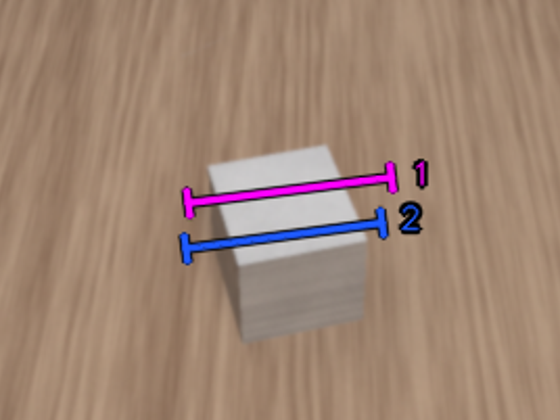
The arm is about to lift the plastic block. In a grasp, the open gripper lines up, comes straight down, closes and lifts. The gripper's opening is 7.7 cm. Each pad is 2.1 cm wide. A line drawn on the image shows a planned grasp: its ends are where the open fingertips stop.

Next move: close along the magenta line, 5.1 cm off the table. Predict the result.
The fingers miss it, and close on air.
